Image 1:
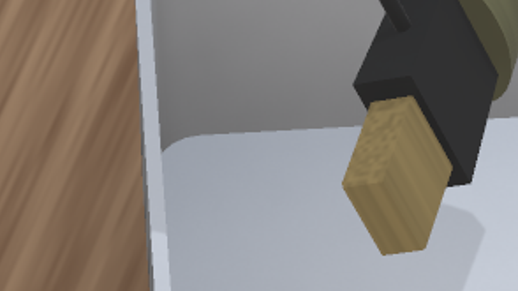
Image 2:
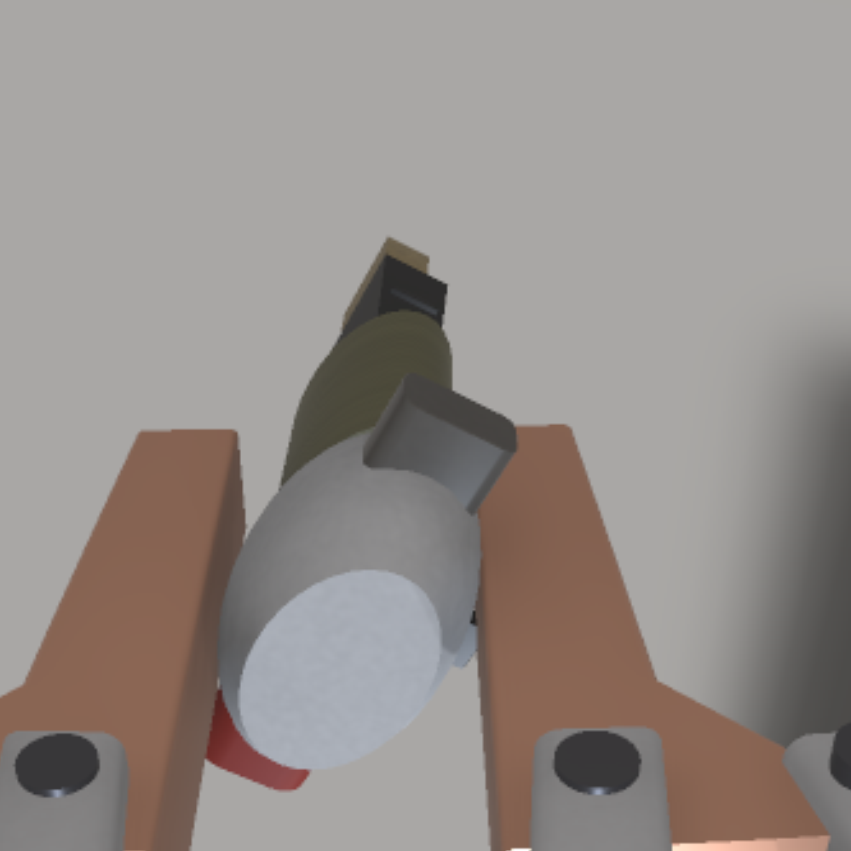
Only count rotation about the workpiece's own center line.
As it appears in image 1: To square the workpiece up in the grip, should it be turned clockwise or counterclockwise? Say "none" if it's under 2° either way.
Clockwise
